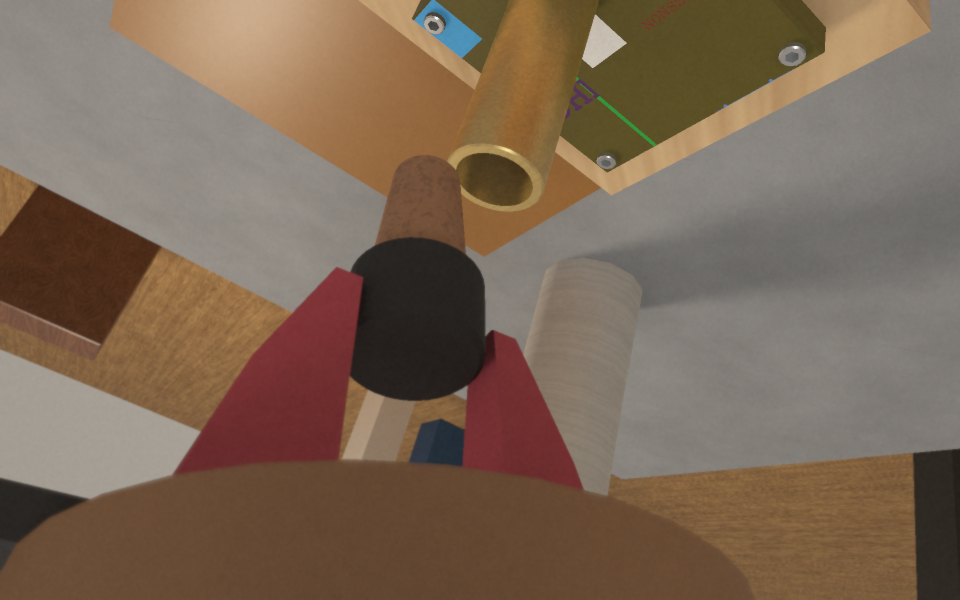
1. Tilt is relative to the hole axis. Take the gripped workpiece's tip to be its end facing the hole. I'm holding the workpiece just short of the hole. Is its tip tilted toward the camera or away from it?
Away from the camera.

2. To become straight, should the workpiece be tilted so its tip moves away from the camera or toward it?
It should be tilted so its tip moves toward the camera.

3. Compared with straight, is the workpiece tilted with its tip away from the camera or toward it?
It's tilted with its tip away from the camera.

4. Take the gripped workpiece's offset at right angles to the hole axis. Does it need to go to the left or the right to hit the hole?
right

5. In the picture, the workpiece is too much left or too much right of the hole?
Too much left

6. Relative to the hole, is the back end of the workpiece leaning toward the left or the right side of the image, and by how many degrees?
Toward the right side, 10.8 degrees

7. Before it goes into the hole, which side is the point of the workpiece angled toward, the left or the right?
It's angled toward the left.

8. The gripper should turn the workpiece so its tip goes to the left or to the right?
So the tip goes to the right.

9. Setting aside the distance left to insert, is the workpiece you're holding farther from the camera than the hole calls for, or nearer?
Nearer
